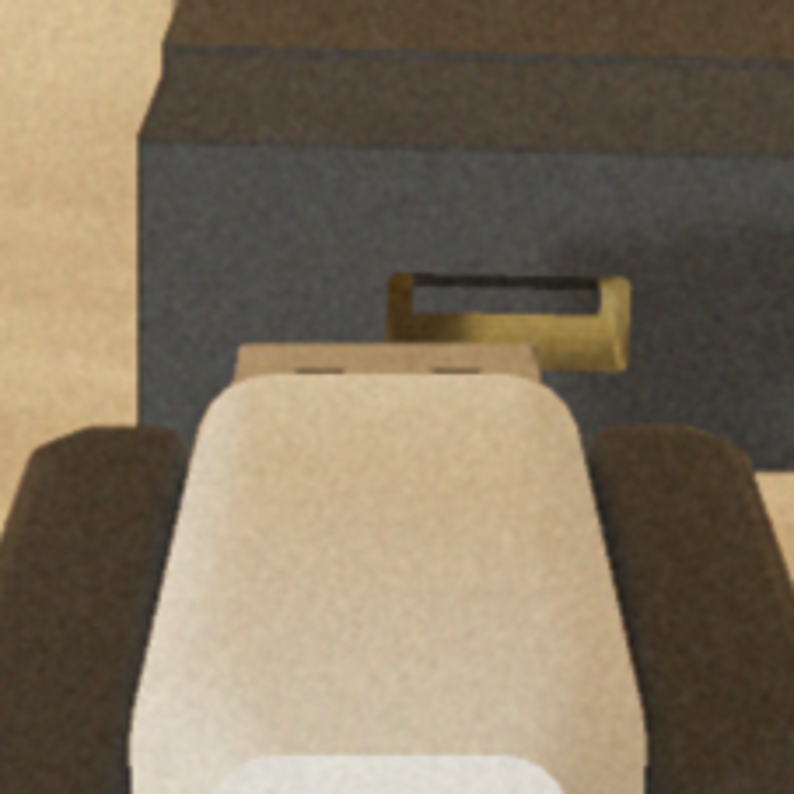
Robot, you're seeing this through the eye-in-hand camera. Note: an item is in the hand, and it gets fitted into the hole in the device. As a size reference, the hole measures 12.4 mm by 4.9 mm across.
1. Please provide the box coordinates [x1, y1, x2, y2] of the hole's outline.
[384, 272, 631, 372]
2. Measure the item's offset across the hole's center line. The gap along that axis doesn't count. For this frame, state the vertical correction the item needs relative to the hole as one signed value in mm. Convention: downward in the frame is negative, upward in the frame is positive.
-5.5 mm
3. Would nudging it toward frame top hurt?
Yes
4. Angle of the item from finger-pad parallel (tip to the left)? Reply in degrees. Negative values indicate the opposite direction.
0
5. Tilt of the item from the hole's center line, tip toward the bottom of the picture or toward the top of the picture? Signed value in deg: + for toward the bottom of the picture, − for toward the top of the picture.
2
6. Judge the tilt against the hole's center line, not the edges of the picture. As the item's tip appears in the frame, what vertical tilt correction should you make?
Tip tilted up
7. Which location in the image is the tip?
[388, 397]
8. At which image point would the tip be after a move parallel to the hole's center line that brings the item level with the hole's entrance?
[389, 216]
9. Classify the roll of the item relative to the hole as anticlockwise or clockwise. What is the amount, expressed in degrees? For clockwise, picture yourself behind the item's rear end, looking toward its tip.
1° anticlockwise
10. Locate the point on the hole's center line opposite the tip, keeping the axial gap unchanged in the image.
[534, 526]
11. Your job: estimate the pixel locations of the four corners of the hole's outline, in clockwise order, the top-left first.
[386, 272], [631, 278], [626, 372], [384, 366]
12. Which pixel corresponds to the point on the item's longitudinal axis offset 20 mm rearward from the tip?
[388, 529]
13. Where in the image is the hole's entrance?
[507, 322]
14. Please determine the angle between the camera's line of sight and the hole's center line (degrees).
14
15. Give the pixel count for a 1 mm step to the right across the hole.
19.6
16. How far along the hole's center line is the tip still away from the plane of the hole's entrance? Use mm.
Unclear when looking along the axis: roughly 27 to 45 mm. A look from the side would help.
